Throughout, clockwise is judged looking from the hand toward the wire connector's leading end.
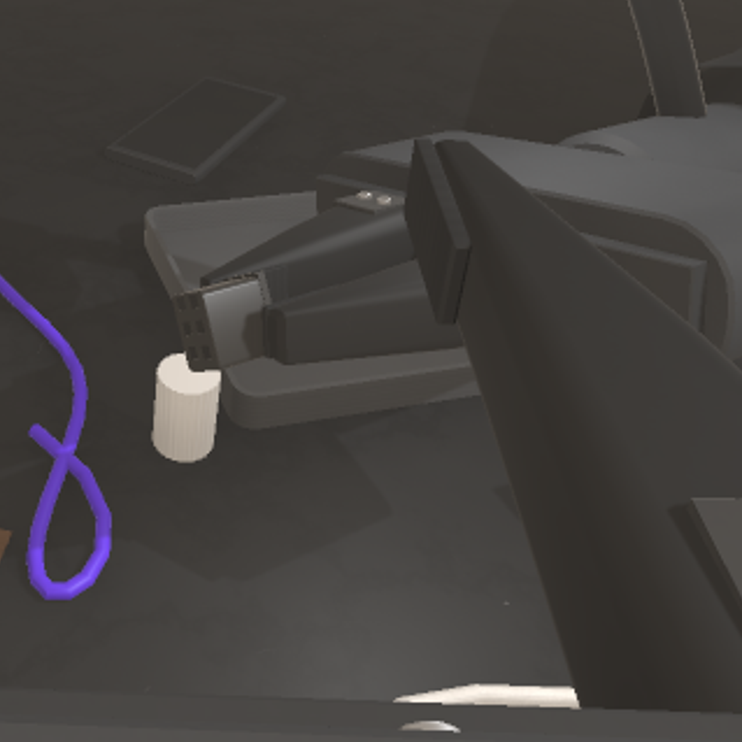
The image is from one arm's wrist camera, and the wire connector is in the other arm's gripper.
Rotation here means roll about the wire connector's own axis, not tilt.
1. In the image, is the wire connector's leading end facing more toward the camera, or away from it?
Toward
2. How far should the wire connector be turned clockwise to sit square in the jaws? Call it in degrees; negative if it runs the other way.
-20
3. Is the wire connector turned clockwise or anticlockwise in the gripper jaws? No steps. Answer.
Clockwise
